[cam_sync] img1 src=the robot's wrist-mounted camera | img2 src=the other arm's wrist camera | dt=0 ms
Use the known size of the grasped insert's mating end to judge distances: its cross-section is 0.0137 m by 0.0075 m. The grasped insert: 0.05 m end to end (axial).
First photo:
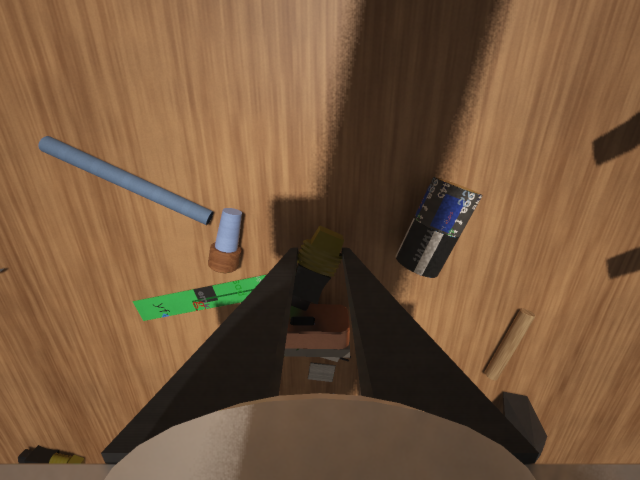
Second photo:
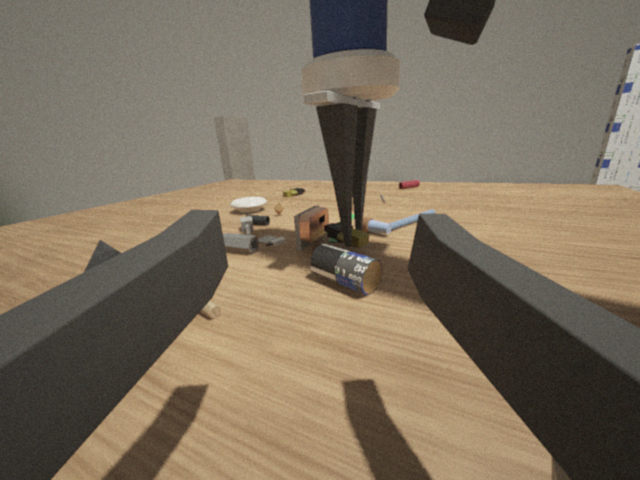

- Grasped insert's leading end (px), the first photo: [296, 304]
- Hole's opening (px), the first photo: [302, 320]
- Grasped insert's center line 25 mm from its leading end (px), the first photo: [313, 270]
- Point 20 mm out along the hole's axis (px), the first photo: [301, 291]
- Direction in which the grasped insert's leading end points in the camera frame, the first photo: [-0.41, 0.87, 0.29]
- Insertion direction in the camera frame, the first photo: [0.00, 0.92, 0.38]
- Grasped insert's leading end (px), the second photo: [328, 226]
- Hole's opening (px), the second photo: [322, 219]
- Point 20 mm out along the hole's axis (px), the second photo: [339, 220]
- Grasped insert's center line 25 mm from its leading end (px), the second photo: [345, 233]
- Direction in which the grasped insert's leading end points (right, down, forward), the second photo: [-0.64, -0.30, 0.71]
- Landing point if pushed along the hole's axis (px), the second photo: [324, 226]
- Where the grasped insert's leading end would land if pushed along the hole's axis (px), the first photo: [297, 311]
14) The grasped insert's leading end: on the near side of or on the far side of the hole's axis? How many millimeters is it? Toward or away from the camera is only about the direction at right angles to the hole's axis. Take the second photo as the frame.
6.7 mm to the far side
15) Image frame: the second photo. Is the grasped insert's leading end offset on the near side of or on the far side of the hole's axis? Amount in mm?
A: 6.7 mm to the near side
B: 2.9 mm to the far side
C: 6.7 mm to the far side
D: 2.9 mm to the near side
C
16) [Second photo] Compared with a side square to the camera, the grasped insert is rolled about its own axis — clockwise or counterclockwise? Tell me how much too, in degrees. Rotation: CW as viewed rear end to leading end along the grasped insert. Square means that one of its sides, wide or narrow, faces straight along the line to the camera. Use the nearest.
Unclear from this view: somewhere between 7 degrees counterclockwise and 44 degrees counterclockwise. A closer look or another angle would help.
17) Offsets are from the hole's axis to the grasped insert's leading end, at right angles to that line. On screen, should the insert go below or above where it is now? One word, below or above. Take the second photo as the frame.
above
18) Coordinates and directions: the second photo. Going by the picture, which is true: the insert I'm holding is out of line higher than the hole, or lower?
lower
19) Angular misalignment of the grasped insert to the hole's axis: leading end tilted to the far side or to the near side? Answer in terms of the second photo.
Far side
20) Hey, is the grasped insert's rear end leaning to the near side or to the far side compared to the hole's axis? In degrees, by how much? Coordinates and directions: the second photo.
22 degrees to the near side
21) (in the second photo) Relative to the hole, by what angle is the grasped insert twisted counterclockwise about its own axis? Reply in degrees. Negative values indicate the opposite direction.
1
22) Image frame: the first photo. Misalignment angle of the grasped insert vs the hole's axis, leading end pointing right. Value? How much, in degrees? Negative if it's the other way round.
-25
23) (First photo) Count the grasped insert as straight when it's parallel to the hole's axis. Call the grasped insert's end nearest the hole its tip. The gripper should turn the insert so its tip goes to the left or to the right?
So the tip goes to the right.
